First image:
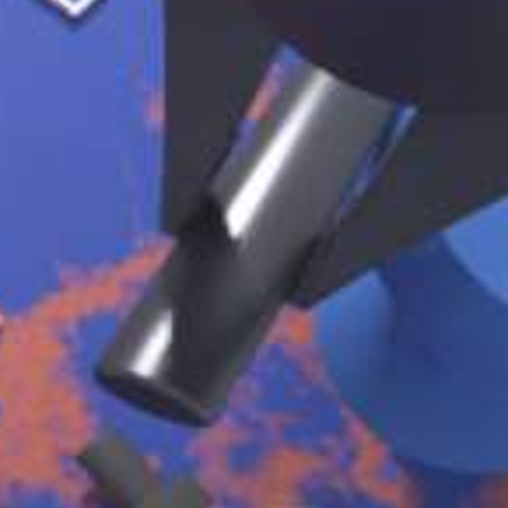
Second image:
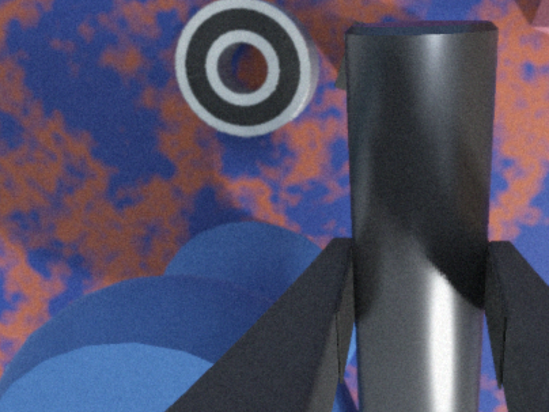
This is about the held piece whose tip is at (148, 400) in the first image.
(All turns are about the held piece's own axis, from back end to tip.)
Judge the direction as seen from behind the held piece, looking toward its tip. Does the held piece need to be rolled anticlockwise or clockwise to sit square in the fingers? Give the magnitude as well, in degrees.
anticlockwise, 13.9°
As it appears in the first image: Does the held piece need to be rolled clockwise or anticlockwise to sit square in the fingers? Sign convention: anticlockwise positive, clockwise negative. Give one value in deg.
-13.9
